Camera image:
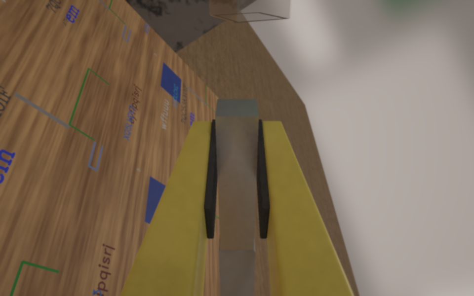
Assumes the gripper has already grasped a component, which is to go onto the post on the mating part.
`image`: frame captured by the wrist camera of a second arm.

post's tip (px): (236, 107)
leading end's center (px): (248, 16)
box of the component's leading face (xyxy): [208, 12, 292, 23]
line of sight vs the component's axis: 82.8°
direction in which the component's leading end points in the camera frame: [0.00, 0.88, 0.48]
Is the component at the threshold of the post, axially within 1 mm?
no
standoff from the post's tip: 26.5 mm
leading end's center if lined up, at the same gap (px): (236, 21)
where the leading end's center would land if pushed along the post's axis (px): (247, 98)
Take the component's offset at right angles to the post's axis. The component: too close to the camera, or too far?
Too far
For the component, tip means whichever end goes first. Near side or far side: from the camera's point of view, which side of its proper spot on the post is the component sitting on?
Far side
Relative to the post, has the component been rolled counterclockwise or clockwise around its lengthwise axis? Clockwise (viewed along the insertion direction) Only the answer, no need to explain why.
counterclockwise
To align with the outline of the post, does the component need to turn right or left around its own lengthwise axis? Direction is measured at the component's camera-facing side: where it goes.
left
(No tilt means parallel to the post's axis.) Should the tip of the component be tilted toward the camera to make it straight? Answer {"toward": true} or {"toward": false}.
{"toward": false}
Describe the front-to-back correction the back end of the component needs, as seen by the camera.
Leaning toward the camera
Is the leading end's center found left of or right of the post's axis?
right
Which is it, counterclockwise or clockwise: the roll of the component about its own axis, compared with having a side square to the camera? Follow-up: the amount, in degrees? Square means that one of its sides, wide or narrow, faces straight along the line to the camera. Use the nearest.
29.2° counterclockwise
